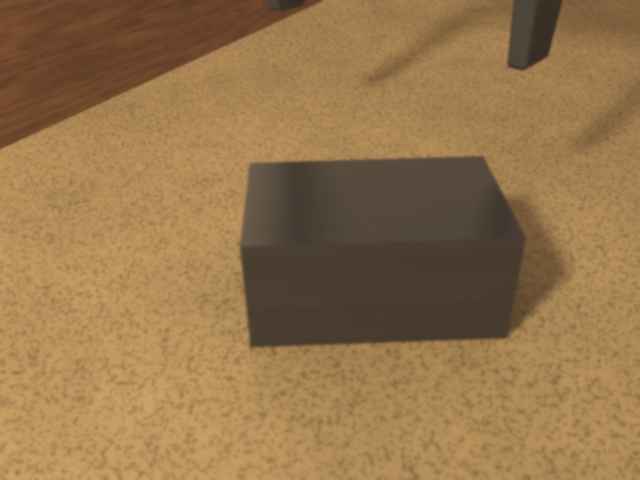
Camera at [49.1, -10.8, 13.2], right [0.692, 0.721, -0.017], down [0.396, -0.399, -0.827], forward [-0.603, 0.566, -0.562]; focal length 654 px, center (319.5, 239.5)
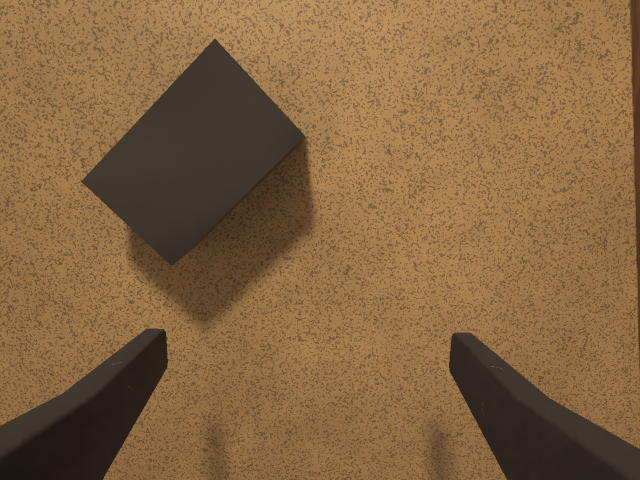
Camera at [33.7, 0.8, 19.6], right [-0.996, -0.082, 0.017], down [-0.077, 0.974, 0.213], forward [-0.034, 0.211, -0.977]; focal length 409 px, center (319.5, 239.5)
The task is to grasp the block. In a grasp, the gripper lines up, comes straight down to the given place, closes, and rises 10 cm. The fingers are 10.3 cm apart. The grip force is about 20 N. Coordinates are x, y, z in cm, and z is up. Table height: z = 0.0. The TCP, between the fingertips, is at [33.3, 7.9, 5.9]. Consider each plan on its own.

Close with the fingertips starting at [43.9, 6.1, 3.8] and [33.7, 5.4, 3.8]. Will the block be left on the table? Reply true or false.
true

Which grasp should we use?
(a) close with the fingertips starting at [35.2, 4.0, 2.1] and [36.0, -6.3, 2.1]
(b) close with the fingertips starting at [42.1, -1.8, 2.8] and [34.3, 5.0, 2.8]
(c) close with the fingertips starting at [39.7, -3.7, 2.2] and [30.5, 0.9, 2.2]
(b)

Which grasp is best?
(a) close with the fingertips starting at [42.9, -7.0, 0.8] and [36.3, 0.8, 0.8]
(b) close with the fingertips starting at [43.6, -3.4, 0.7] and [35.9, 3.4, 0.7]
(b)

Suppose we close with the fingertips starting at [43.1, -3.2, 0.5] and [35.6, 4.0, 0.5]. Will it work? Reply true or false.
true

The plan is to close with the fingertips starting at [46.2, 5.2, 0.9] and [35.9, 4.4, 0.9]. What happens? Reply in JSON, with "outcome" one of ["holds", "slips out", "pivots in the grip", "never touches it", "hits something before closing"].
{"outcome": "slips out"}
